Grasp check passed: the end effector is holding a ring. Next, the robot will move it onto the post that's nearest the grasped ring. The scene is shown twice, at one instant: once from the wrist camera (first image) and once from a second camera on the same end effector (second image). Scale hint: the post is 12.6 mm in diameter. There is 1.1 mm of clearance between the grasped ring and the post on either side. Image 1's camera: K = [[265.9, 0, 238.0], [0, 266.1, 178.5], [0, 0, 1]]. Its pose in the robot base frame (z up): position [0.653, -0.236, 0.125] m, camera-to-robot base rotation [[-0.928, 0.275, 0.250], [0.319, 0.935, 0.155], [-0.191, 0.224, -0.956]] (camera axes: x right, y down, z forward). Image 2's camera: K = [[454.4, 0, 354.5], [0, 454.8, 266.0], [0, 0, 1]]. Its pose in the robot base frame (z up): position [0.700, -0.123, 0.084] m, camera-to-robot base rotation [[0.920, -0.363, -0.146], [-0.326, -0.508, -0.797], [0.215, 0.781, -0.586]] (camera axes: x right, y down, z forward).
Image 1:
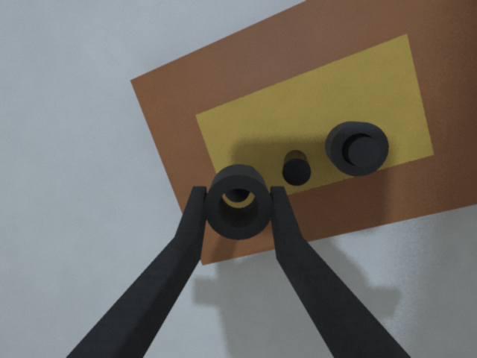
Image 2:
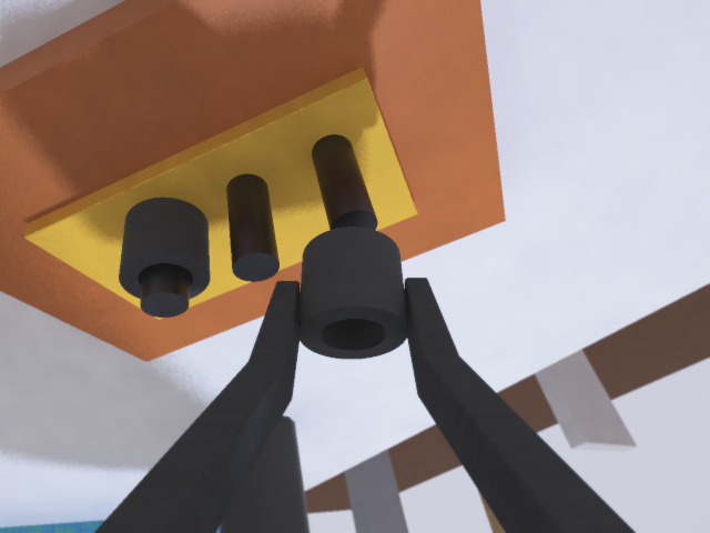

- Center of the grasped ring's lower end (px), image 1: (238, 191)
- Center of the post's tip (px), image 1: (236, 189)
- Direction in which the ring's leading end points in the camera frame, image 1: [0.00, -0.23, 0.97]
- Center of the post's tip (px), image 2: (354, 227)
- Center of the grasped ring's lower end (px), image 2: (351, 258)
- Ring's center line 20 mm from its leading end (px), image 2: (353, 328)
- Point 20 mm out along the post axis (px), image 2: (372, 290)
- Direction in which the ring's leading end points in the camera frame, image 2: [-0.02, -0.80, 0.60]
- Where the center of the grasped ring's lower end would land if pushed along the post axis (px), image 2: (344, 233)
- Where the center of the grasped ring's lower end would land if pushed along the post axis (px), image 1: (241, 186)

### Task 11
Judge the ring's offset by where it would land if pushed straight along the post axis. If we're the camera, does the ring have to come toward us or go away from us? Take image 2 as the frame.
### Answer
toward us

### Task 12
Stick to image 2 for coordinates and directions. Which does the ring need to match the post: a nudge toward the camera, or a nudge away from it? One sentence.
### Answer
It needs a nudge toward the camera.

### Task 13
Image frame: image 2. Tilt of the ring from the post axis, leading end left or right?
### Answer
Right

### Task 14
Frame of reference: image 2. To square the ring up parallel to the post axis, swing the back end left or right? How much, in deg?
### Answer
Right, 11°

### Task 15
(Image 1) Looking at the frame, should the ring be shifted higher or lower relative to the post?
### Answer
Lower

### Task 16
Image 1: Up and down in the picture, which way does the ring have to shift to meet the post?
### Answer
Down
